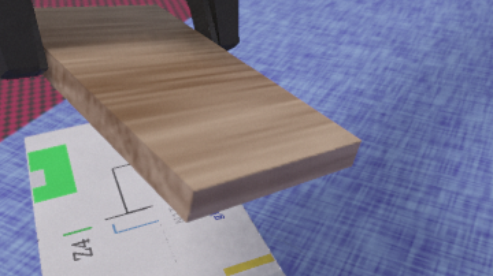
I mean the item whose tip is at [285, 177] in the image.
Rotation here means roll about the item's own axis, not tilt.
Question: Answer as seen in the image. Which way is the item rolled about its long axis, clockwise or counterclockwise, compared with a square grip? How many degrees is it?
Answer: 2 deg clockwise
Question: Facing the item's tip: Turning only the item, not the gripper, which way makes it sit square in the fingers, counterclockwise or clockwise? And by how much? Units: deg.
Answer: 2 deg counterclockwise
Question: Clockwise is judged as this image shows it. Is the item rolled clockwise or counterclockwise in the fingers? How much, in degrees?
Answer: 2 deg clockwise
